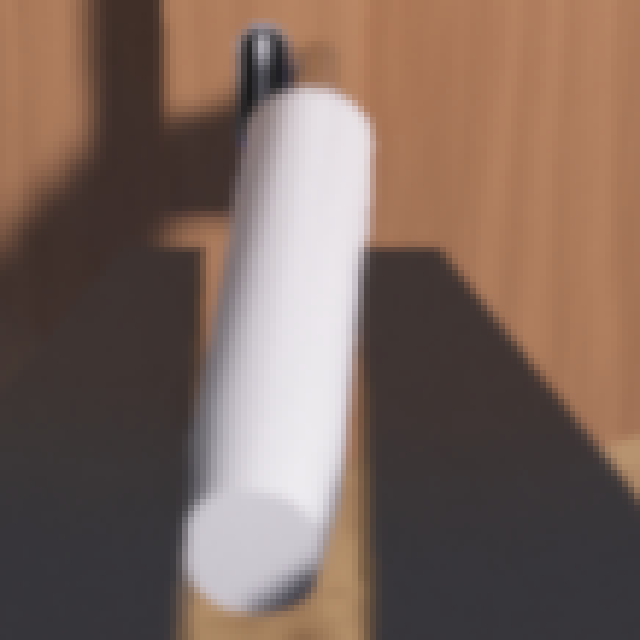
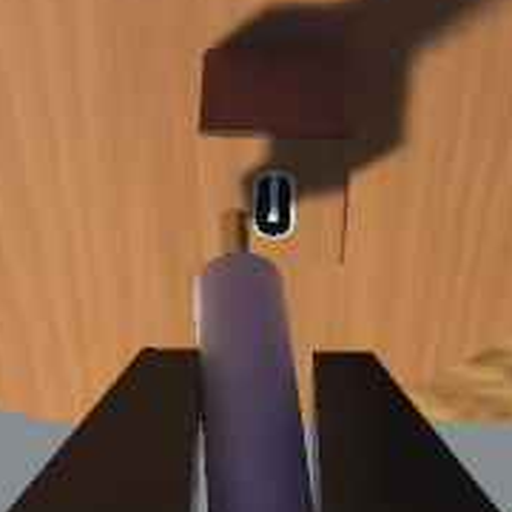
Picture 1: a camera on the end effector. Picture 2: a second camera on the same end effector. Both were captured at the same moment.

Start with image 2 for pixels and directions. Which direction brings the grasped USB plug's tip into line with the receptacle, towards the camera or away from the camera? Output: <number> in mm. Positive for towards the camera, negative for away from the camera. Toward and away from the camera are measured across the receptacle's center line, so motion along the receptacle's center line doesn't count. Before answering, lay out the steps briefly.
Image 2: tip at (233, 240), receptacle at (273, 205)
Image 1: tip at (317, 92), receptacle at (262, 89)
Let g be the gap along the axis, d the offset away from image 2's camera, and s the offset to the right in image 2
s ≈ -3.6 mm
In image 2 it looks 3.3 mm out along the axis: 0.78 g + 0.63 d + 0.01 s = 3.3
In image 1 it looks 0.2 mm out along the axis: 0.41 g - 0.91 d - 0.02 s = 0.2
Solving: g = 3.2 mm, d = 1.3 mm
So: 1.3
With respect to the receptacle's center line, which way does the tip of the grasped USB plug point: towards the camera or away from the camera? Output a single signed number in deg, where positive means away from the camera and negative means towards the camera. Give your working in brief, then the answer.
If it were straight, the grasped USB plug would be seen about 52° from end-on
It's seen about 42° from end-on
Its back end leans 52 - 42 = 10° towards the camera, so its tip points away from the camera
So: 10
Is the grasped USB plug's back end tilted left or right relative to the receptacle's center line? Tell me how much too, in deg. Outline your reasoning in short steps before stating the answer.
Tip at (233, 240)
20 mm back along its center line: (249, 407)
If it were straight, that would be at (226, 434)
The difference has a component of 23.1 px right
At about 12.32 px/mm, that's 23.1 / 12.32 = 1.9 mm
Its back end leans asin(1.9 / 20) = 5° that way, so its tip points left
So: 5 degrees right
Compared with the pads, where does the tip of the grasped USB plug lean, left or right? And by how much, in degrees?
5 degrees left
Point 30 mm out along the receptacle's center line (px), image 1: (261, 318)
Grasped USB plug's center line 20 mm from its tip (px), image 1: (291, 288)
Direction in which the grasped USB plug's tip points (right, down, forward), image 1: [0.14, -0.48, 0.86]
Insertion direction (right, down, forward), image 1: [0.05, -0.32, 0.94]
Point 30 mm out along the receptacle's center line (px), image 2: (269, 503)
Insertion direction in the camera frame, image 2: [0.06, -0.73, 0.69]
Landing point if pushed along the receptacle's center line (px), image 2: (234, 213)
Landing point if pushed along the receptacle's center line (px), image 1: (316, 72)
